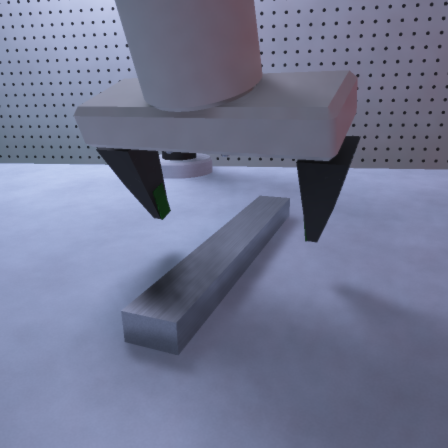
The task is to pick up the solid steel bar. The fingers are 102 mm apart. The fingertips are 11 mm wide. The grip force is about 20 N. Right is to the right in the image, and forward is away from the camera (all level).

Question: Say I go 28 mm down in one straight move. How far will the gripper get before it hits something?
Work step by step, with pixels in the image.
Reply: Path of the gripper's tip: (231, 224) to (232, 263)
Height above the table: 24 mm to -4 mm
After 24 mm, a finger hits the table at (303, 276).
Answer: About 24 mm
